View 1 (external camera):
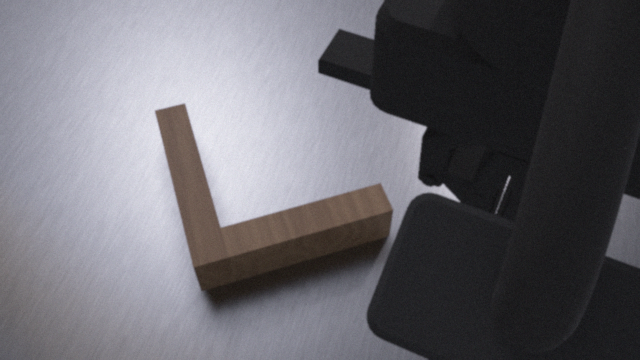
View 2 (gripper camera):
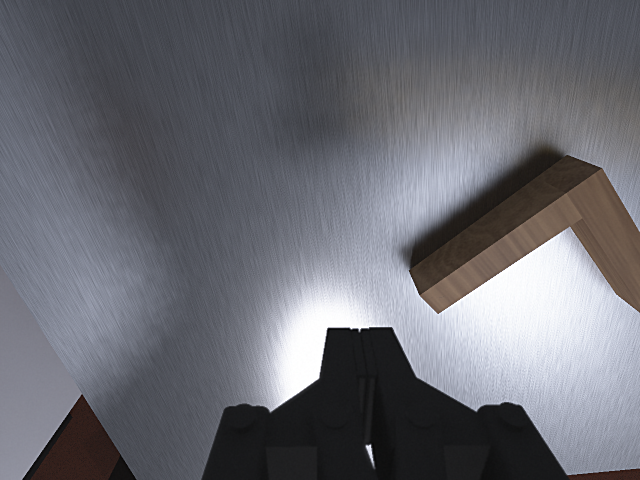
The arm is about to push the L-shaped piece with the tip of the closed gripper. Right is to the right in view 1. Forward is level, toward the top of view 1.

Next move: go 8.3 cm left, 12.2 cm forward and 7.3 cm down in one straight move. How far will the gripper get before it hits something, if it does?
All the way
